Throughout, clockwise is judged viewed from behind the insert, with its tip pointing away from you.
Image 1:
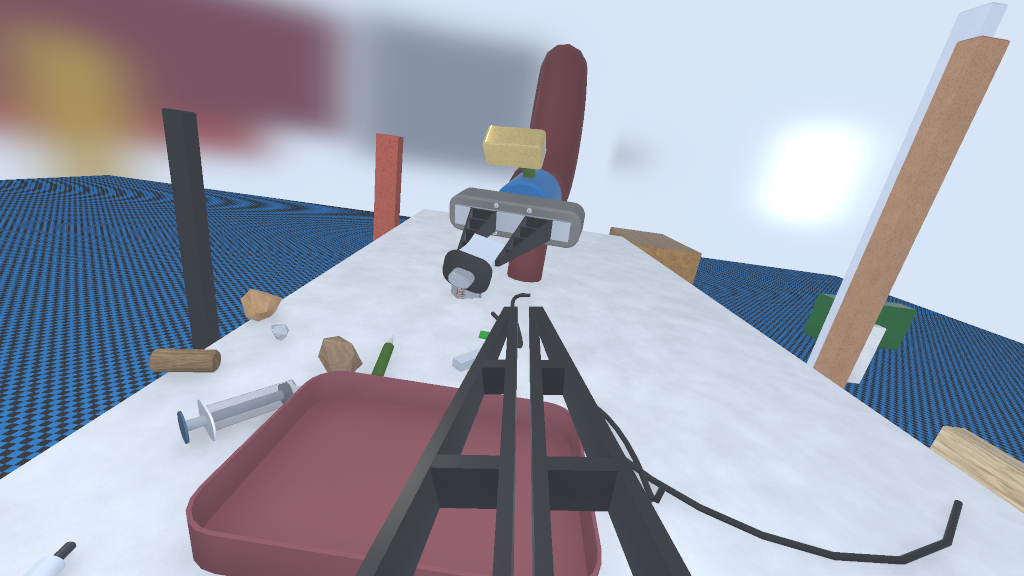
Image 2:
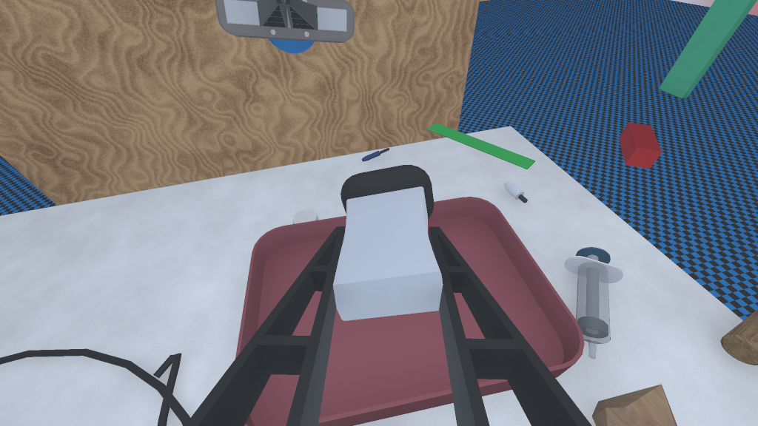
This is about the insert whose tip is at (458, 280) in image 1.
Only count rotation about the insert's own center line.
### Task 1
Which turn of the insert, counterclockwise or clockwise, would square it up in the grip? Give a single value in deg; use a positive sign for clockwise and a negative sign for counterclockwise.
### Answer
+11
